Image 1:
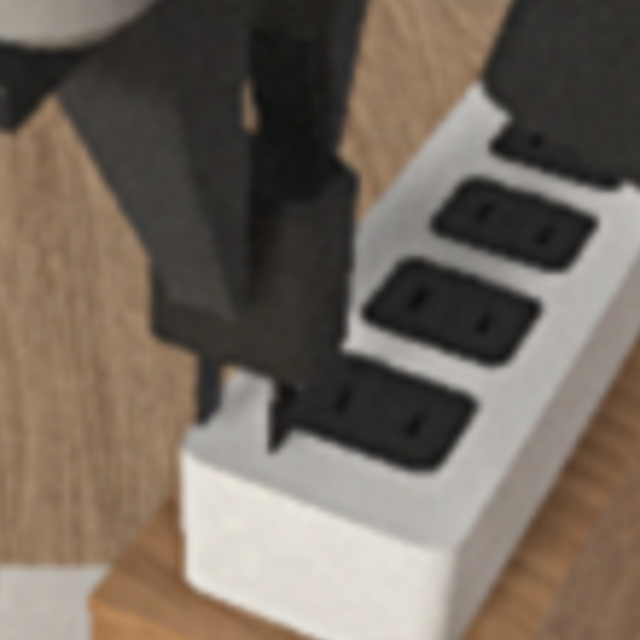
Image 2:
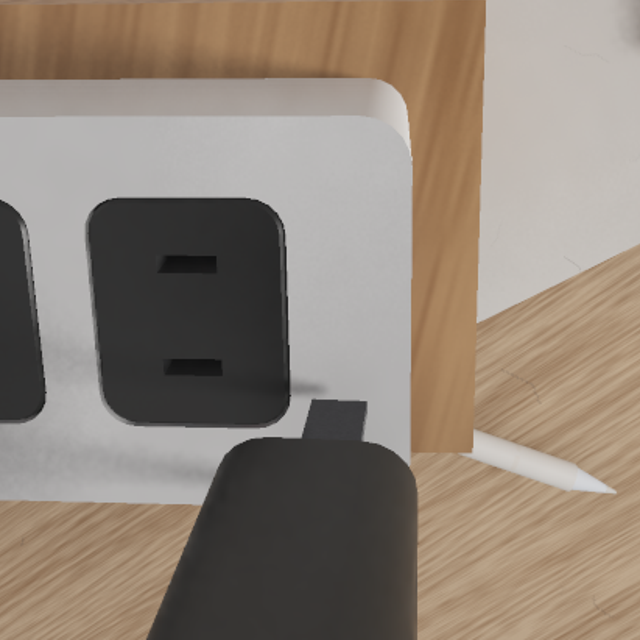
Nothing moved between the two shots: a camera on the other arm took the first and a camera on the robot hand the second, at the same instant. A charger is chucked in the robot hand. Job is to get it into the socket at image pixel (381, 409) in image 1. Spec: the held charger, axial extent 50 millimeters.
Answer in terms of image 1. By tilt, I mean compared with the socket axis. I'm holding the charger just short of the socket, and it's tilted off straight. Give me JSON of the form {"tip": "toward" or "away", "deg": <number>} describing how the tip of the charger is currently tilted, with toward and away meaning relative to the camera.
{"tip": "toward", "deg": 3}
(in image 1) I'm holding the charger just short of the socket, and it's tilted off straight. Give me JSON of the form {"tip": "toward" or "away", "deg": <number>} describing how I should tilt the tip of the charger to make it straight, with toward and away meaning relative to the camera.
{"tip": "away", "deg": 3}
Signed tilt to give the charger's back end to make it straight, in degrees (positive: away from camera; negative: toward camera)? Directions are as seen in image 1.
-3°
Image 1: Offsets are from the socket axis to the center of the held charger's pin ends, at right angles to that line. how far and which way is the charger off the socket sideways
21.7 mm left
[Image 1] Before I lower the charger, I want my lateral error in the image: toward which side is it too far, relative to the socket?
The left.
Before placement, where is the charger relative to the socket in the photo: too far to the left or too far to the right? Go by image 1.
It's too far to the left.
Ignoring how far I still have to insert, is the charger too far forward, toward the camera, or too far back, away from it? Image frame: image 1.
It's too far forward.
